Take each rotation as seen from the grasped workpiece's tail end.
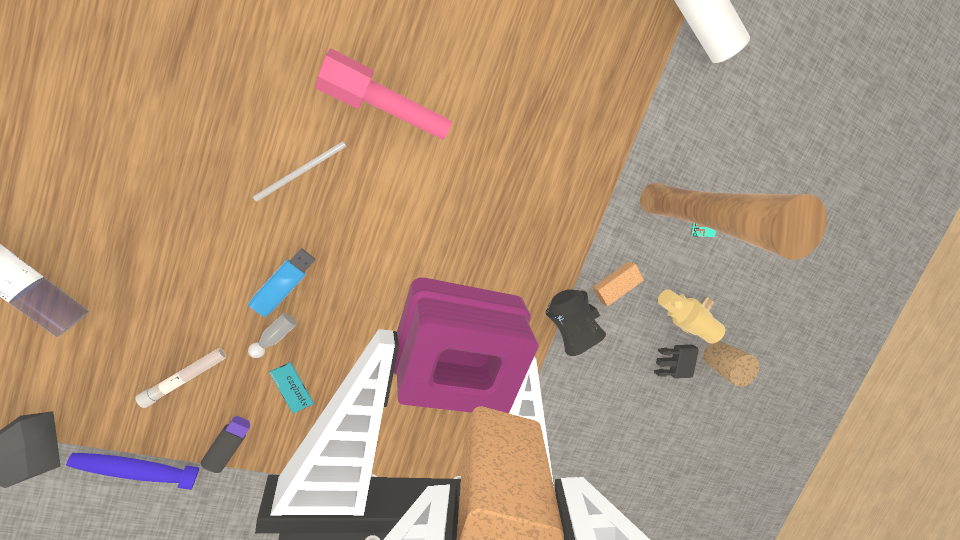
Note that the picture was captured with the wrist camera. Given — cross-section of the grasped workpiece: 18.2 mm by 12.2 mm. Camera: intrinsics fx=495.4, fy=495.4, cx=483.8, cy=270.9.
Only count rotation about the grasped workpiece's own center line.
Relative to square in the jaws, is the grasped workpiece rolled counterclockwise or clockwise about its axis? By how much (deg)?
clockwise, 20 degrees
